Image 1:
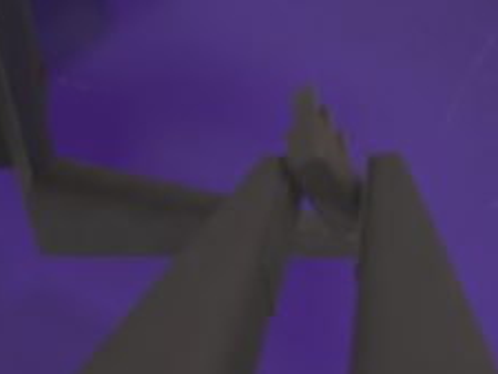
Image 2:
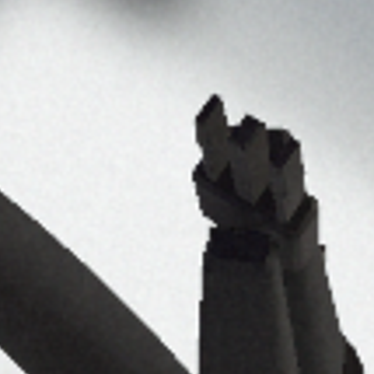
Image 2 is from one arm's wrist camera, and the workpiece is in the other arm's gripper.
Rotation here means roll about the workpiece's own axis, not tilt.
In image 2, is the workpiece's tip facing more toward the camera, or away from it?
Toward

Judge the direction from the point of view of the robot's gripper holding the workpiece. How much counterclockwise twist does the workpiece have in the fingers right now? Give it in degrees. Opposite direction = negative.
26.1
